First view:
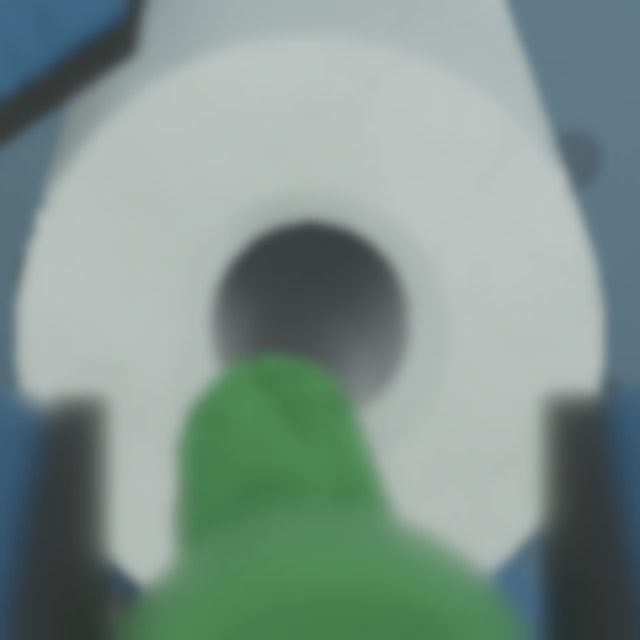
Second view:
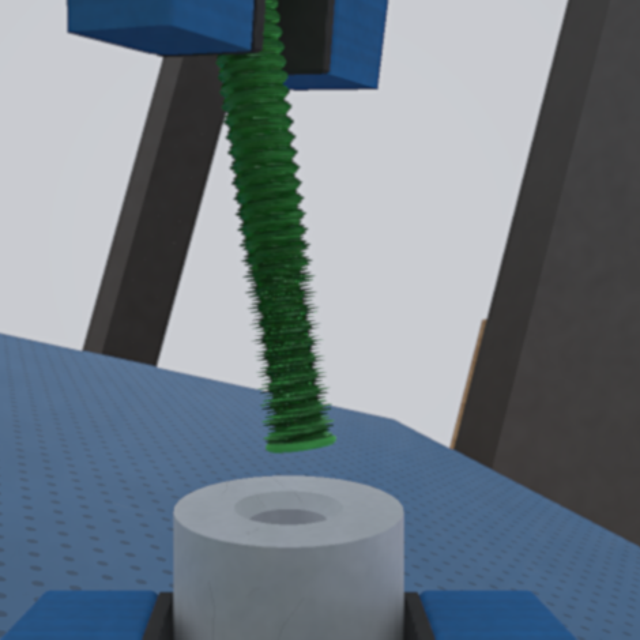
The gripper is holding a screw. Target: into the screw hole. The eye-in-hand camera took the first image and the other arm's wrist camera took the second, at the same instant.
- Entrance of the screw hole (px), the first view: (310, 334)
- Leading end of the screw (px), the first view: (271, 455)
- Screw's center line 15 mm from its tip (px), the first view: (285, 541)
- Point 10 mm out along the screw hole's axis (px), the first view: (313, 435)
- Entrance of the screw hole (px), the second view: (288, 506)
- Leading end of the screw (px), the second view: (301, 447)
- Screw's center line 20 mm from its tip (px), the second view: (269, 204)
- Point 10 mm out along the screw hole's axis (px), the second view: (288, 386)
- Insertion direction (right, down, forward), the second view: [0.00, 1.00, 0.00]
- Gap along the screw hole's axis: 5.5 mm
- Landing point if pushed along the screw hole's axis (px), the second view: (301, 515)
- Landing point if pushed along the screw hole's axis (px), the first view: (271, 399)

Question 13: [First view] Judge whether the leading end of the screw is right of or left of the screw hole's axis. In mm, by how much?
1.3 mm left

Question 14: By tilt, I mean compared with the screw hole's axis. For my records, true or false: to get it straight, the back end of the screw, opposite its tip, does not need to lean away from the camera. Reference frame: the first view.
False

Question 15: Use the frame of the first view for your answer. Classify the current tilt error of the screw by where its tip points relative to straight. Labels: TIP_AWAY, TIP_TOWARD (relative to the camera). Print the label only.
TIP_AWAY

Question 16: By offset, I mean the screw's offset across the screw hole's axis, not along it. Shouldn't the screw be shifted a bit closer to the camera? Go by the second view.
No

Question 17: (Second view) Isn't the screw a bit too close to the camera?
Yes
